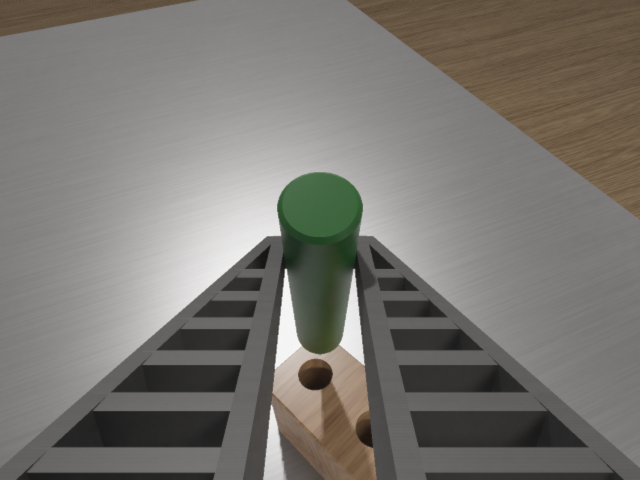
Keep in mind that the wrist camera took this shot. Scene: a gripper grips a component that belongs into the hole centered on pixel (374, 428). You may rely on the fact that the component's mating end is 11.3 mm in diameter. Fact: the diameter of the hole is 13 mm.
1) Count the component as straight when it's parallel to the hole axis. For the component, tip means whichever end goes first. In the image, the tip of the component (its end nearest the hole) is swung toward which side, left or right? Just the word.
left
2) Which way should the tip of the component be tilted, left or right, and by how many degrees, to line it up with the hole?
Right, 3 degrees
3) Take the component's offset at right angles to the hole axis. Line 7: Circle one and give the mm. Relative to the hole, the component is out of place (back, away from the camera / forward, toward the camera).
Back, away from the camera, 25.9 mm
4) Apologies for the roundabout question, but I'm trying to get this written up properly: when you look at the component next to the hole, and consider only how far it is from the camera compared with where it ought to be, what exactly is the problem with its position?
It's too far from the camera
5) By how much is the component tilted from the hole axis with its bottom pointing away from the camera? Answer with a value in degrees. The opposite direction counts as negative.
16
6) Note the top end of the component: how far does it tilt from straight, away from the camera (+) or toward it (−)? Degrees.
-16°
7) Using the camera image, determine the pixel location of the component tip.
[319, 352]
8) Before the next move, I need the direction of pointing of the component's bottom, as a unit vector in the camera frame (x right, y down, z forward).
[0.00, 0.46, 0.89]
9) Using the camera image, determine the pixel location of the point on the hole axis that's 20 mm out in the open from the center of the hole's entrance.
[377, 402]
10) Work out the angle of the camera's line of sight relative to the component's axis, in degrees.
14°
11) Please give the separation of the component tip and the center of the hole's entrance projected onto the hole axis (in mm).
5.5 mm
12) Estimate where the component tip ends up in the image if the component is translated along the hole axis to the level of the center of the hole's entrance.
[320, 359]
